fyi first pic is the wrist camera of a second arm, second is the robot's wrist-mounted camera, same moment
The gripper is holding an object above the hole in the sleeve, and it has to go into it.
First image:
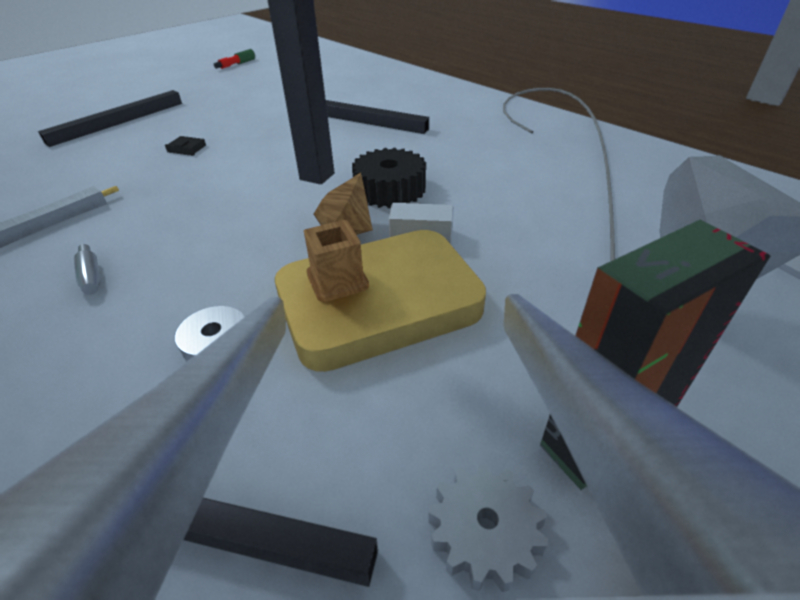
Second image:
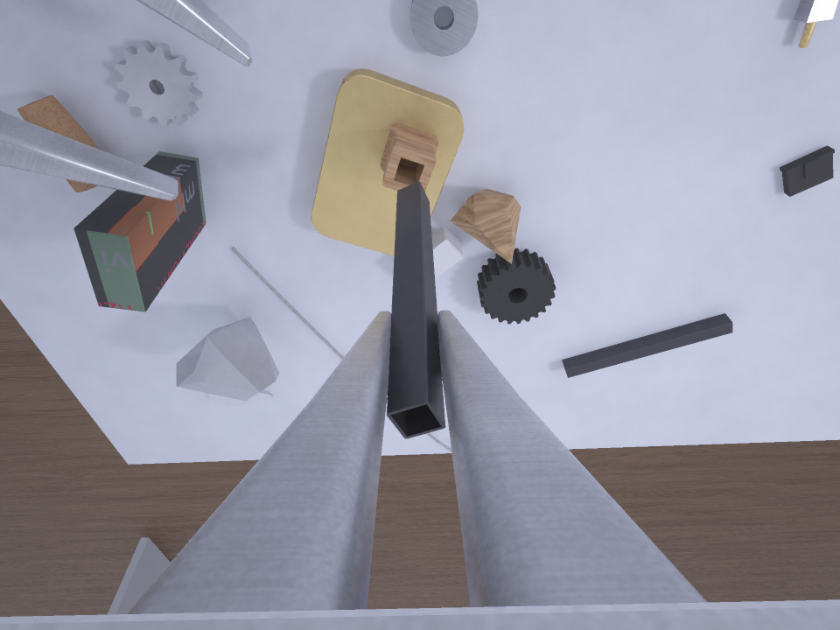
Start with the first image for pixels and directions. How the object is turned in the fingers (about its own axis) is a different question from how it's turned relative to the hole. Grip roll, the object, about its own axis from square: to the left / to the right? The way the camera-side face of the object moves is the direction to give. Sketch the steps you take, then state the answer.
Across its tip, its midline runs from (305, 173) to (328, 178)
Square in the fingers, that would run from (309, 171) to (324, 181)
So it's rolled about 24° to the right
So: right
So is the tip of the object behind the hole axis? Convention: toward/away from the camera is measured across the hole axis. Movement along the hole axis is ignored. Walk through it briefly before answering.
The first image: tip at (317, 176), hole at (331, 236)
The second image: tip at (413, 196), hole at (408, 172)
Let g be the gap along the axis, d the offset away from the first image's camera, and s the offset to the right in the first image
s ≈ -2.1 mm
In the first image it looks 22.7 mm out along the axis: 0.83 g + 0.56 d = 22.7
In the second image it looks 1.8 mm across the axis (right is positive): 0.87 d - 0.49 s = 1.8
Solving: g = 26.8 mm, d = 0.9 mm
So: yes
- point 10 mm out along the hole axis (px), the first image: (328, 215)
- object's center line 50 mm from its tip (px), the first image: (294, 26)
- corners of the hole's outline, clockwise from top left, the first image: (315, 232), (340, 226), (348, 240), (322, 246)
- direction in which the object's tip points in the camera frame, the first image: [0.02, 0.74, 0.67]
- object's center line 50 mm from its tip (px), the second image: (414, 268)
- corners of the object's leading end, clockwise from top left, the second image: (396, 190), (419, 180), (430, 202), (407, 212)
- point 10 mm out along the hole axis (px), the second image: (408, 182)
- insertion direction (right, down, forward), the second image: [-0.02, -0.64, 0.77]
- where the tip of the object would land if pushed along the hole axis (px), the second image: (413, 169)
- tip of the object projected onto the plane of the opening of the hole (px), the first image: (326, 235)
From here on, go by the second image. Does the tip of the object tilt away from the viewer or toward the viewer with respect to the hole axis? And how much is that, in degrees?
0°
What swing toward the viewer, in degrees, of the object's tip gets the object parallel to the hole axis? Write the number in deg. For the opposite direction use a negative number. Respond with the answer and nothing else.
0
